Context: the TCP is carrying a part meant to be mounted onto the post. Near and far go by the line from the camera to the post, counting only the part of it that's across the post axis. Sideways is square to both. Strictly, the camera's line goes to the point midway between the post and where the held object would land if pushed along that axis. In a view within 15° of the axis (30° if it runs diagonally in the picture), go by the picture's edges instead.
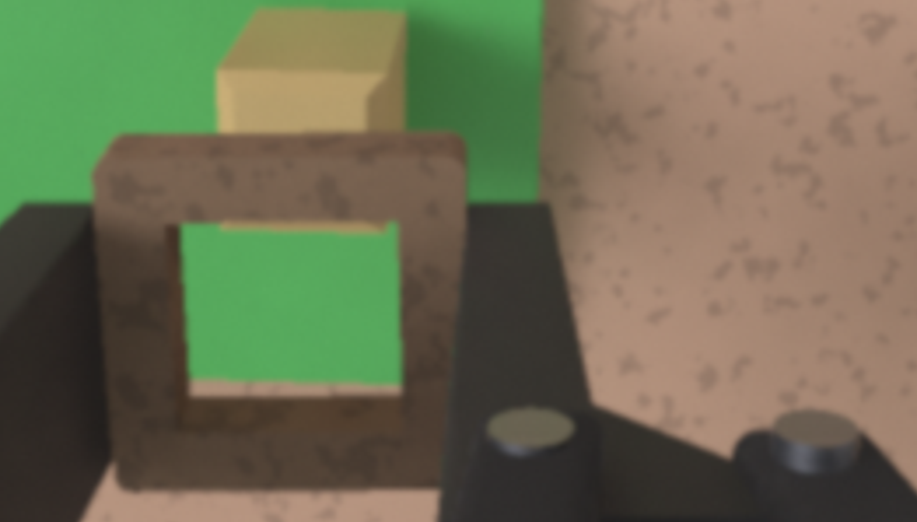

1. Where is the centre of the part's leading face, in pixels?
[294, 296]
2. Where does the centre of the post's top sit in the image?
[300, 158]
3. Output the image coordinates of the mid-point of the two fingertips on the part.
[290, 329]
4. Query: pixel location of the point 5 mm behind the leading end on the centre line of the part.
[287, 321]
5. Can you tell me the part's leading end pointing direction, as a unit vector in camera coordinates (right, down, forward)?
[-0.01, -0.28, 0.96]
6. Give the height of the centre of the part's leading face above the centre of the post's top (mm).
37 mm
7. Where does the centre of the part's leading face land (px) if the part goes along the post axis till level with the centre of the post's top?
[341, 159]
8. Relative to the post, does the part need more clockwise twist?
Yes.
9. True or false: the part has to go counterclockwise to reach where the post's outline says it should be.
False.
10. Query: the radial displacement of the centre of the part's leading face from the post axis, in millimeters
4 mm
